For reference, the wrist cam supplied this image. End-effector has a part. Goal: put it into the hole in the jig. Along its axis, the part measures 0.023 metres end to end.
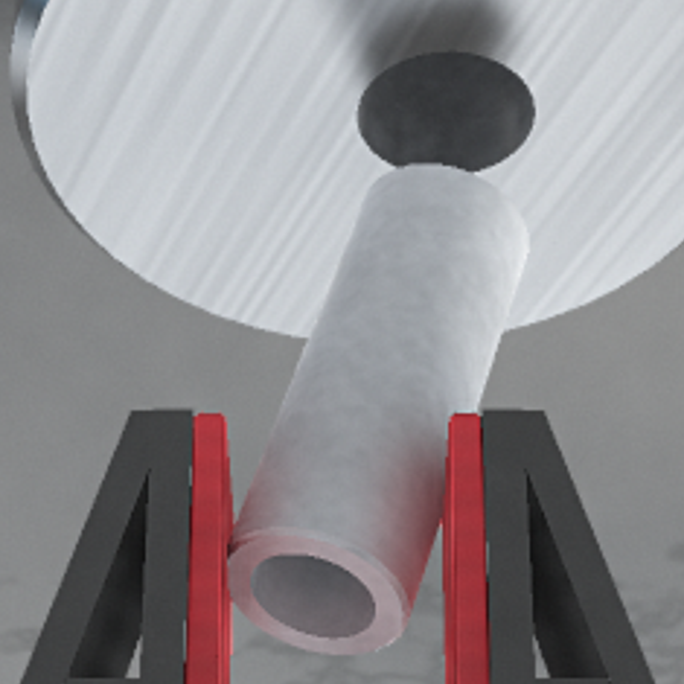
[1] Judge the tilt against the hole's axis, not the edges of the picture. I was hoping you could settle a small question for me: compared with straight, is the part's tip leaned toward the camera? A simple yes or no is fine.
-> No
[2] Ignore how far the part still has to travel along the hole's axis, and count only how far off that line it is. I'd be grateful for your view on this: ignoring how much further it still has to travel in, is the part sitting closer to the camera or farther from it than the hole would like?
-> farther
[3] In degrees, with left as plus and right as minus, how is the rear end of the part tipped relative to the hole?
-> +15°
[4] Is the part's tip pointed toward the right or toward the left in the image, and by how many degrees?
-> Toward the right, 15°
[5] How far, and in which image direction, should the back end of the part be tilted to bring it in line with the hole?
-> 15° to the right
